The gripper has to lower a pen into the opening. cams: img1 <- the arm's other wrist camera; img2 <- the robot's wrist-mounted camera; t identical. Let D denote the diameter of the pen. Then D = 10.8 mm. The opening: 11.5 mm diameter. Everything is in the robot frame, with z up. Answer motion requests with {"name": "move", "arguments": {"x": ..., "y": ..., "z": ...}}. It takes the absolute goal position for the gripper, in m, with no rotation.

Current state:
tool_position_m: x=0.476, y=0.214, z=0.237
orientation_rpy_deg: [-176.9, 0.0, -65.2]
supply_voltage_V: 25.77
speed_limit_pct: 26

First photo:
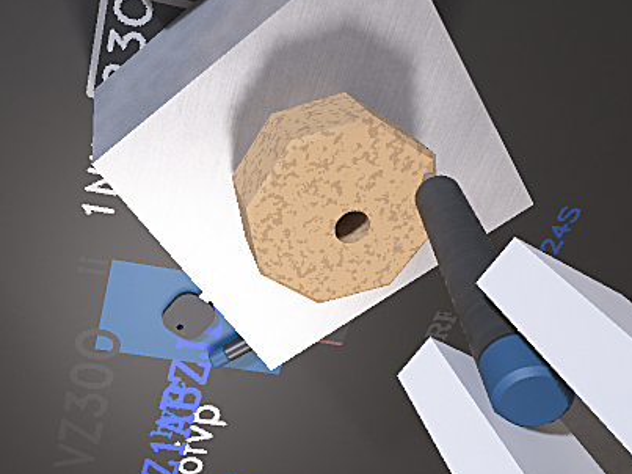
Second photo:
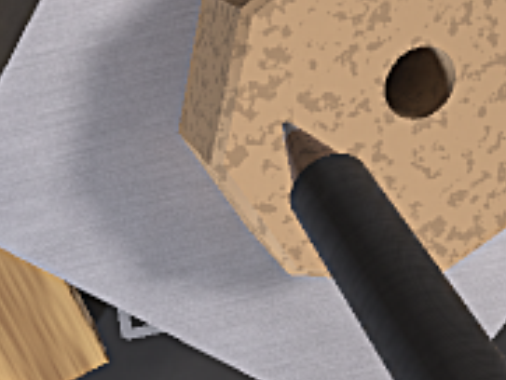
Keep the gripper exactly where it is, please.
{"name": "move", "arguments": {"x": 0.476, "y": 0.214, "z": 0.237}}

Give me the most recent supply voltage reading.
25.77 V
